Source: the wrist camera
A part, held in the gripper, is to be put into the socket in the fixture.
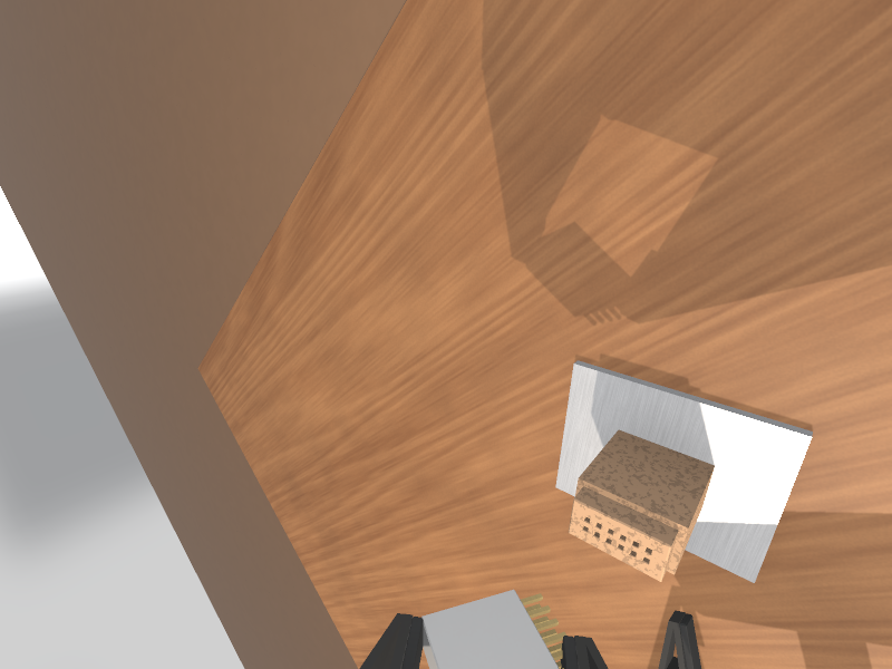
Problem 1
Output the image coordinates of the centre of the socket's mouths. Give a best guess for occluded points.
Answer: [615, 539]
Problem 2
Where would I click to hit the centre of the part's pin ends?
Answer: [560, 633]
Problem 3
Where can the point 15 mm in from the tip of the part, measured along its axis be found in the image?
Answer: [501, 653]
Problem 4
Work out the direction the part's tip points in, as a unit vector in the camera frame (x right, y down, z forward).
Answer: [0.95, -0.10, 0.31]
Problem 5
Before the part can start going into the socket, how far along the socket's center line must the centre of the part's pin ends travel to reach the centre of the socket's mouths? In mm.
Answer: 35 mm
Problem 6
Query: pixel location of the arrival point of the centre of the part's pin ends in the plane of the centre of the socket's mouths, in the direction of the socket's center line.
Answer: [615, 541]
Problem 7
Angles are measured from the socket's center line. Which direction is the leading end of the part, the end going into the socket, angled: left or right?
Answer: right
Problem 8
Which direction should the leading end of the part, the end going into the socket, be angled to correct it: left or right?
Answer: left
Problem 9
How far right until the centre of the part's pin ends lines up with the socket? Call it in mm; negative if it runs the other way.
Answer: 0
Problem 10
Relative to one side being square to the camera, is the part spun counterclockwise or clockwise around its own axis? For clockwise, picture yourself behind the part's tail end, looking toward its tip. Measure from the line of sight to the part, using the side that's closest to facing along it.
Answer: Counterclockwise
